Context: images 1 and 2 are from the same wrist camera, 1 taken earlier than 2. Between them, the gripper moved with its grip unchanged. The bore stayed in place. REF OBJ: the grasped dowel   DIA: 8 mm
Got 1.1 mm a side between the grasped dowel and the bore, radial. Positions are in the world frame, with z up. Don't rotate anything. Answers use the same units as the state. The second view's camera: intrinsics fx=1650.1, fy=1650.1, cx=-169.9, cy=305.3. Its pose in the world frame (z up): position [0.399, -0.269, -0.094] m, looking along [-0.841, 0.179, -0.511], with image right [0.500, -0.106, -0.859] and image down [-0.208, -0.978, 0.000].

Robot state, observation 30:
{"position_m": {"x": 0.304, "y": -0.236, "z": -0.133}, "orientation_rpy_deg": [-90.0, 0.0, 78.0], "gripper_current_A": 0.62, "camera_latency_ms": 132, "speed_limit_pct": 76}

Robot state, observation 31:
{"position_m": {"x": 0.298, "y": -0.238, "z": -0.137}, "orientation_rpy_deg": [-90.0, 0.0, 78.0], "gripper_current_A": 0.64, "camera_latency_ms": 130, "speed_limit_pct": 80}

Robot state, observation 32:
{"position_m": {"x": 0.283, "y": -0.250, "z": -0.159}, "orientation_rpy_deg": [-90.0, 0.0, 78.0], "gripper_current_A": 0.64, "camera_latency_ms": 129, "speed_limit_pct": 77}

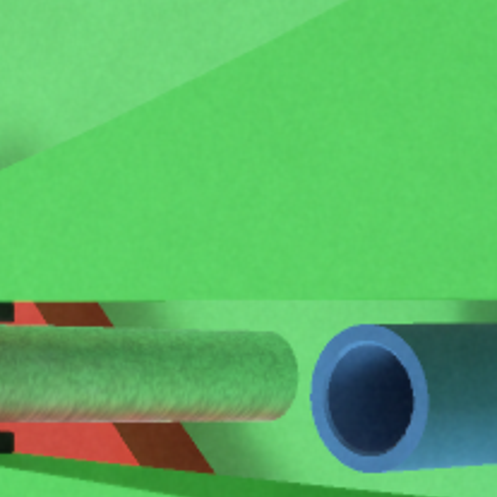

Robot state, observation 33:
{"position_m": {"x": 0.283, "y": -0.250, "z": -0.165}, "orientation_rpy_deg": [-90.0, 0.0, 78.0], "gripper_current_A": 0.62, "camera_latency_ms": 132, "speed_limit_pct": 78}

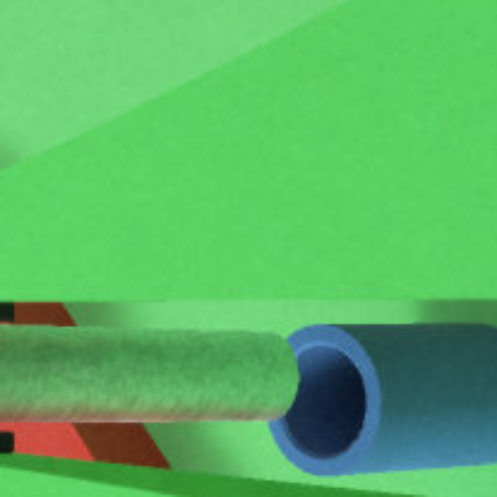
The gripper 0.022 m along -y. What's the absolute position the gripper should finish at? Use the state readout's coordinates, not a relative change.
{"x": 0.283, "y": -0.272, "z": -0.165}
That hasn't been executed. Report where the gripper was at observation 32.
{"x": 0.283, "y": -0.250, "z": -0.159}
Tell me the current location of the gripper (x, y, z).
{"x": 0.283, "y": -0.250, "z": -0.165}
